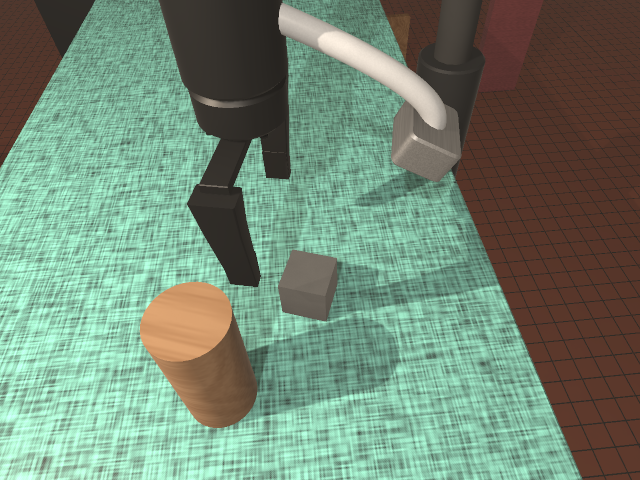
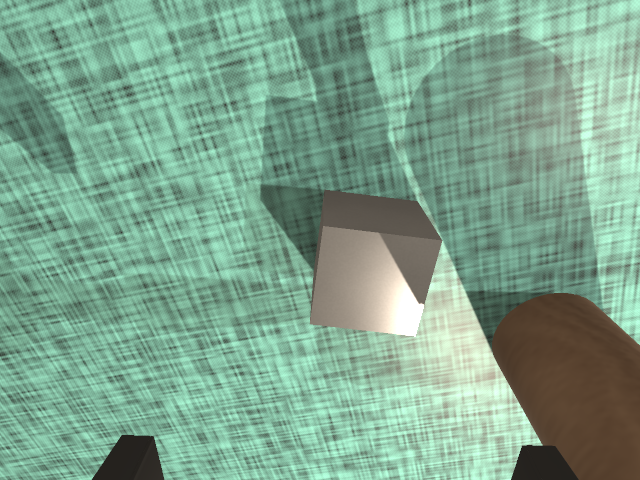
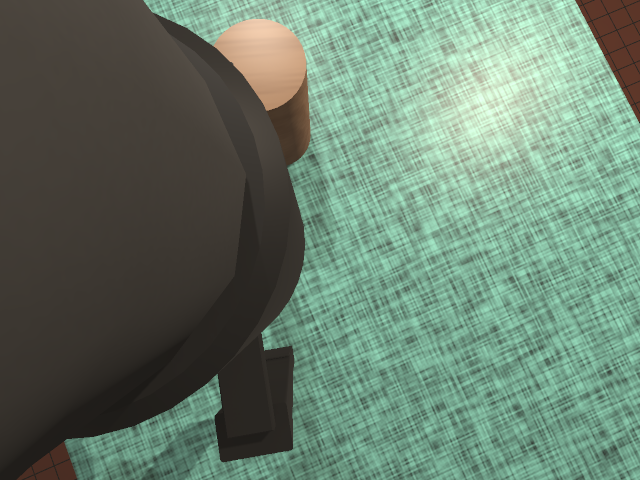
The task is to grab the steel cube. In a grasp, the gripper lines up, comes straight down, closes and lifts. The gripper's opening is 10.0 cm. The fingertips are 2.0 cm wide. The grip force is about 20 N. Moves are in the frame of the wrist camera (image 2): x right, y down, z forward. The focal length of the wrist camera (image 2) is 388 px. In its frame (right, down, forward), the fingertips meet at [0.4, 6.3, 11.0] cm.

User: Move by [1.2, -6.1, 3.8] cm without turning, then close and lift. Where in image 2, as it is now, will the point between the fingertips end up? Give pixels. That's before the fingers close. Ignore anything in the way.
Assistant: [362, 246]

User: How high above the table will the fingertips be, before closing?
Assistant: 1.9 cm

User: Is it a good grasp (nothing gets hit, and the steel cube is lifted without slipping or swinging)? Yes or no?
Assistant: Yes

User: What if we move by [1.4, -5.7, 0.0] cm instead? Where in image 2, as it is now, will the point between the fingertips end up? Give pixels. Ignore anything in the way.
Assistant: [385, 261]

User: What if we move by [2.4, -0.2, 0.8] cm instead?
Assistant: [413, 443]

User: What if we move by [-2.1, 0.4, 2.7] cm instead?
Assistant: [272, 430]
